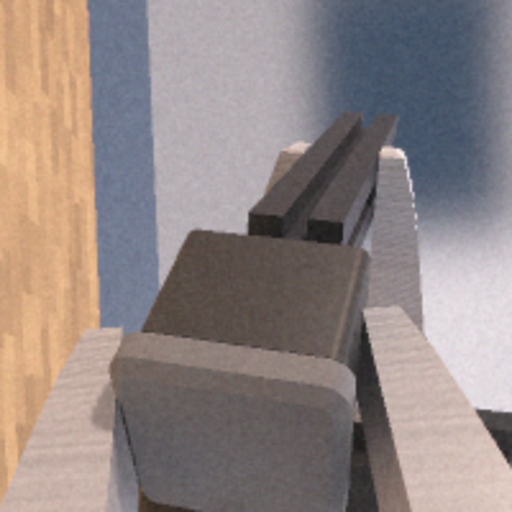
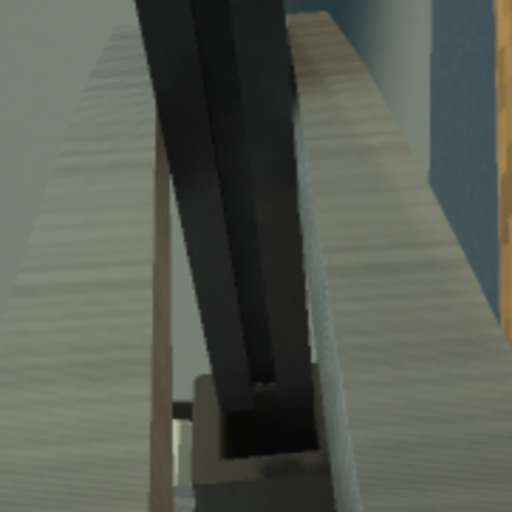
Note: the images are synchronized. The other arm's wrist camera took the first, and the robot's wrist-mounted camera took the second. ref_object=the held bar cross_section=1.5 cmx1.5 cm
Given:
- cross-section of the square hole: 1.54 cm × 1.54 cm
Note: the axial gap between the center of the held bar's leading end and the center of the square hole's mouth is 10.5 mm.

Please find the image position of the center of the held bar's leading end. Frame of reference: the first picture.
(292, 263)

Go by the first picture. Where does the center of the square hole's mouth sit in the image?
(278, 308)

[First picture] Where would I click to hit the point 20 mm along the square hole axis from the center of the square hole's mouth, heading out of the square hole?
(304, 228)

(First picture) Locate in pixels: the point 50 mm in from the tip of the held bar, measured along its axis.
(336, 191)

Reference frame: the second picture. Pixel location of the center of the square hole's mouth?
(269, 417)

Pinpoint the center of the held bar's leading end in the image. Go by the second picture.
(263, 365)

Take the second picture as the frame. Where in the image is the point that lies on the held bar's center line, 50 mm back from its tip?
(233, 153)

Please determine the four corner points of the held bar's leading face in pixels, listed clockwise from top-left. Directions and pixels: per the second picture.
(215, 330), (303, 321), (314, 403), (220, 412)

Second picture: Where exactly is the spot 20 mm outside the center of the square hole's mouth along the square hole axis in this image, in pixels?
(256, 316)

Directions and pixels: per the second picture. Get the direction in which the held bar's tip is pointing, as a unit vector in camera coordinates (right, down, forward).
[0.12, 0.77, 0.63]

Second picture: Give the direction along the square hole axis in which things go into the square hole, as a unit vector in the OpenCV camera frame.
[0.13, 0.94, 0.31]

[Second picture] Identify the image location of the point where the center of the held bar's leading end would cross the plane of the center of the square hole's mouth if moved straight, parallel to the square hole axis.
(270, 417)

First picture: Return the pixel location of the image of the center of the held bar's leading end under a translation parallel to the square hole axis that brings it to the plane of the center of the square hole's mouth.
(277, 308)

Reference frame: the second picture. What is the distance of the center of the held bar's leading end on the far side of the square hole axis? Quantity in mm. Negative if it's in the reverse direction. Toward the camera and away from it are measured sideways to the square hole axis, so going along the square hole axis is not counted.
0

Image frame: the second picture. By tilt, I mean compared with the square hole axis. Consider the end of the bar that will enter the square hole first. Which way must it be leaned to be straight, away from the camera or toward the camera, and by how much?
Toward the camera, 21°

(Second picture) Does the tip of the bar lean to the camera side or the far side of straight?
It leans to the far side, by 21°.

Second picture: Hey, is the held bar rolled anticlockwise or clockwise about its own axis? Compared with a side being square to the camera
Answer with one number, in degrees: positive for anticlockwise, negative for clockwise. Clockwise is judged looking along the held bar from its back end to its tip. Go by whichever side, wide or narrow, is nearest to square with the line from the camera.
-2

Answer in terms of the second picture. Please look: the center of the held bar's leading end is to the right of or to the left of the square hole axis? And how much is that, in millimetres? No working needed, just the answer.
0 mm
